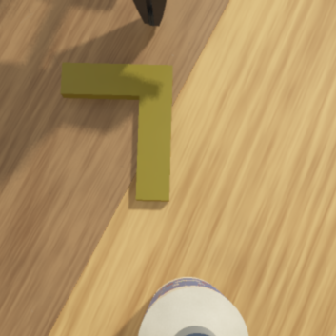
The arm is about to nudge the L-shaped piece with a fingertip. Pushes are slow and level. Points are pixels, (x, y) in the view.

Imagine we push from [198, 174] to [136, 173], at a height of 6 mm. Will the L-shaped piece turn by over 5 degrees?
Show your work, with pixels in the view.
In the view, it goes mostly left.
The center of mass is at [135, 113].
The push's line passes below the center of mass.
Pushing left, below the center of mass, turns it clockwise.
Answer: Yes
